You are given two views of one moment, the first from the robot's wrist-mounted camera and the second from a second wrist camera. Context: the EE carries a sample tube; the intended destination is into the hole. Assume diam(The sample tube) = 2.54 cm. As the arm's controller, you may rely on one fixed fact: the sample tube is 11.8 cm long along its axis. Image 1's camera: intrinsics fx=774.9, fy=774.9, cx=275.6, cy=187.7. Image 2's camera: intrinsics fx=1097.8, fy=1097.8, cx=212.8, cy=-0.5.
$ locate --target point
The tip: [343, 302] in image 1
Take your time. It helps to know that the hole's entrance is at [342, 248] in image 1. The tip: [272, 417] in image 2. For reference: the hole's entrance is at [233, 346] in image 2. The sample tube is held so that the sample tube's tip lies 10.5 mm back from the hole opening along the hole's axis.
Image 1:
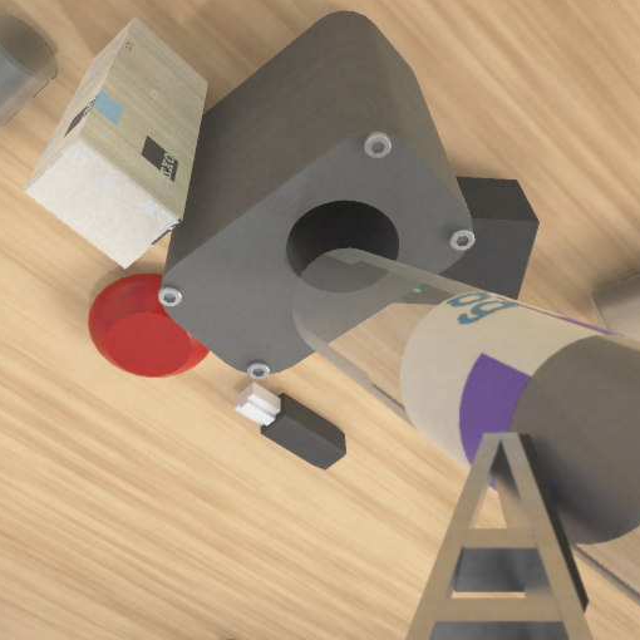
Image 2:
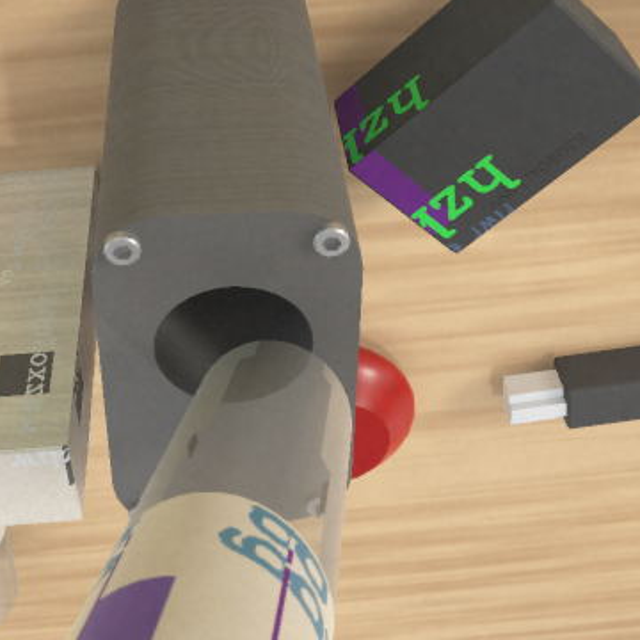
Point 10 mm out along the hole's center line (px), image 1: [346, 274]
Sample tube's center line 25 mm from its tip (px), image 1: [387, 325]
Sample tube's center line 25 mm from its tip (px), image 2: [254, 481]
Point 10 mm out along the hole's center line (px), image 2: [236, 394]
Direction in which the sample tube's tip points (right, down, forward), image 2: [0.16, 0.02, 0.99]
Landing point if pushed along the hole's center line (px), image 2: [267, 367]
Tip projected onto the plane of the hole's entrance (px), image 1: [340, 274]
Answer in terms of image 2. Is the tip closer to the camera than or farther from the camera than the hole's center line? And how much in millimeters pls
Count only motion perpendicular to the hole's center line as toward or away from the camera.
5.5 mm farther
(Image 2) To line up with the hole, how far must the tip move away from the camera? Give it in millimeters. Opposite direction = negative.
-5.5
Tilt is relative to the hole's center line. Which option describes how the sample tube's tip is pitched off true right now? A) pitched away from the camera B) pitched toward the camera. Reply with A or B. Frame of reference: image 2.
A
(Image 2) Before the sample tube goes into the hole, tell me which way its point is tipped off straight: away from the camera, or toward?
Away
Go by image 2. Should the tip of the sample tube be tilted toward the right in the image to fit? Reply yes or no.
no
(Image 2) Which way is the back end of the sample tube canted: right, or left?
It's canted left.
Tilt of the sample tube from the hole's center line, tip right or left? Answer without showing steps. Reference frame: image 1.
Left
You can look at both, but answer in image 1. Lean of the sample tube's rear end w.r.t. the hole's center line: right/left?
Right
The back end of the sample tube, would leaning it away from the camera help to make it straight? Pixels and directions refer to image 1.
Yes
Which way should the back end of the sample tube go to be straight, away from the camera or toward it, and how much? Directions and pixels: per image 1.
Away from the camera, 26 degrees.
